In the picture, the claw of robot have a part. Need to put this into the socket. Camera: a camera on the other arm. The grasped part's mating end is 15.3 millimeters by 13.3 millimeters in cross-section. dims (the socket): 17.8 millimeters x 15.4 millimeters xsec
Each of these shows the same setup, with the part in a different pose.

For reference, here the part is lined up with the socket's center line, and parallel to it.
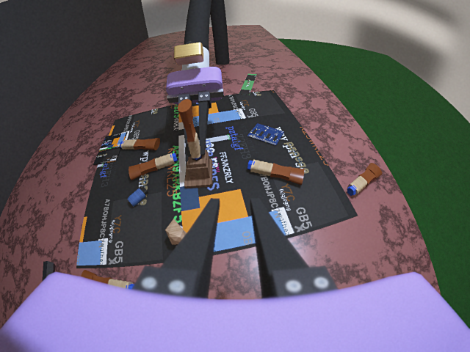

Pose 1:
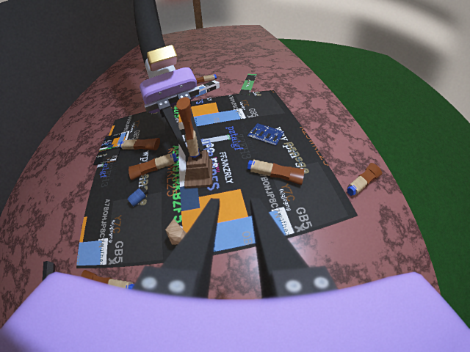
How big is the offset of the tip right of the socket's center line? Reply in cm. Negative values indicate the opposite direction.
-0.21
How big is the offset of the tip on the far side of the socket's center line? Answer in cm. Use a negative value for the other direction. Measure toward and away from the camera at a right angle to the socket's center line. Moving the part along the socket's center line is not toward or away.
+0.27
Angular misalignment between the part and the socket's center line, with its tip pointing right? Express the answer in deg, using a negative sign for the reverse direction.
-1
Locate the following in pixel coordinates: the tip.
(194, 154)
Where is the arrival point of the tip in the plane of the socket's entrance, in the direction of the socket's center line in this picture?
(195, 156)
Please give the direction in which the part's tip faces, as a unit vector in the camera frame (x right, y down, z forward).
[0.03, 0.64, 0.77]

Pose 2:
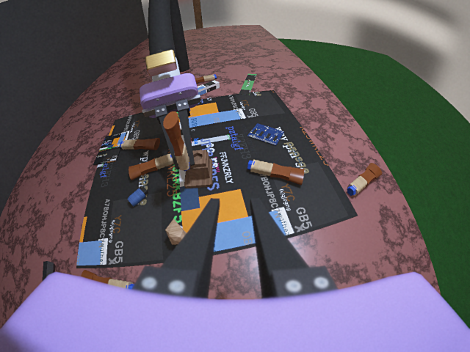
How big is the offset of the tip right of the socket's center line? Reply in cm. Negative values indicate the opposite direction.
-1.98
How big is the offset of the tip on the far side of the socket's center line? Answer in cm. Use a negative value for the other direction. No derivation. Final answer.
-1.43
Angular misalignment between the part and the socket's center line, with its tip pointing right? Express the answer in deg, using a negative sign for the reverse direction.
0
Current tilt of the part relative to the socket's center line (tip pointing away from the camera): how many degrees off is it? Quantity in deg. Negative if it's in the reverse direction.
+5
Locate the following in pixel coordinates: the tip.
(185, 167)
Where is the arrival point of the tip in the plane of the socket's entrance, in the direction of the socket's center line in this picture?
(185, 167)
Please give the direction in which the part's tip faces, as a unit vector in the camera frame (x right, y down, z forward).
[0.01, 0.57, 0.82]

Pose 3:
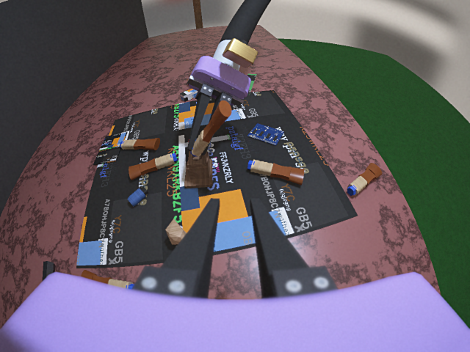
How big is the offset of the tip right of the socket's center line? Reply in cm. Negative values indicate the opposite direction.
-0.13
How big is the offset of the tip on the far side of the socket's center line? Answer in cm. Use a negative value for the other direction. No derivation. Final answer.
-0.59
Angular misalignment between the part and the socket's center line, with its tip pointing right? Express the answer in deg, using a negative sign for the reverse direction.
-31
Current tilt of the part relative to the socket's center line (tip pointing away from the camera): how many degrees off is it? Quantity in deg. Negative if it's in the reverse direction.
+14
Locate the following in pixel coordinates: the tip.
(194, 152)
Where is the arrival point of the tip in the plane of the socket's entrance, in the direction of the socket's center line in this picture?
(196, 159)
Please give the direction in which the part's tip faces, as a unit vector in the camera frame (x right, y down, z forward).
[-0.52, 0.51, 0.69]

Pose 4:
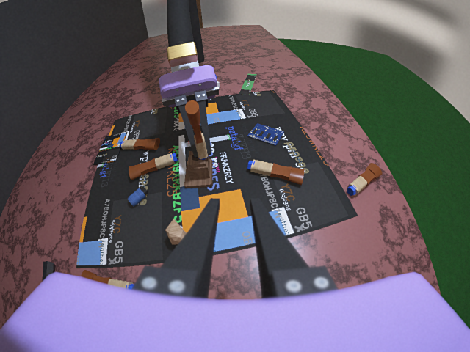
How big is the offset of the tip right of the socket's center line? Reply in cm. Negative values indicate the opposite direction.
+0.91
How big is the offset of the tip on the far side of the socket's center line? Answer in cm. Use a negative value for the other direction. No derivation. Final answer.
-0.27
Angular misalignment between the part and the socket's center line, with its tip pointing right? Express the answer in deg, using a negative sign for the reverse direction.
+1
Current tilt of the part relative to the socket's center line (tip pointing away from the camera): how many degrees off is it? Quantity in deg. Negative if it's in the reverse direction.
+2
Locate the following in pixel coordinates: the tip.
(203, 156)
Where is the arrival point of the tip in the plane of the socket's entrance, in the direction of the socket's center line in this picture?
(203, 156)
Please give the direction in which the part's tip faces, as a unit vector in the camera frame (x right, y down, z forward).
[0.05, 0.60, 0.80]

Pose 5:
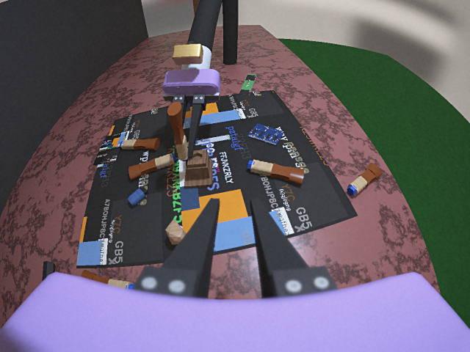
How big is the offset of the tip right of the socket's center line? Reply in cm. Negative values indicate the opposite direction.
-1.85
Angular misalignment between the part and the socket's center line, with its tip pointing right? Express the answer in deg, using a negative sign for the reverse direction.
-4
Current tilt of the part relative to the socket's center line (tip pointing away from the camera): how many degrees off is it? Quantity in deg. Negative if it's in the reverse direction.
+3
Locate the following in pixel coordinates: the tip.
(184, 157)
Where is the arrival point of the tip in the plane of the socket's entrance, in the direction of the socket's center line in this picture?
(184, 158)
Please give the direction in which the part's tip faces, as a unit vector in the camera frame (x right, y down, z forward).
[-0.04, 0.62, 0.78]

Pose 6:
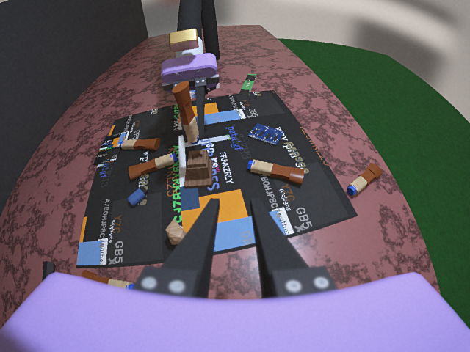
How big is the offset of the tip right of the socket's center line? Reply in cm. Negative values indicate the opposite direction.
+0.20
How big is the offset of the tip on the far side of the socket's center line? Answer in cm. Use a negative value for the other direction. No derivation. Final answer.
+0.88
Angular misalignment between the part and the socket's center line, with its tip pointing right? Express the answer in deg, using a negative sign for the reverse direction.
+1
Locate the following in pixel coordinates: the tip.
(194, 141)
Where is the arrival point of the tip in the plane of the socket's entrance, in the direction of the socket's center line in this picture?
(197, 152)
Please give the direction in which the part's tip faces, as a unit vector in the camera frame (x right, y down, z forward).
[0.07, 0.63, 0.77]
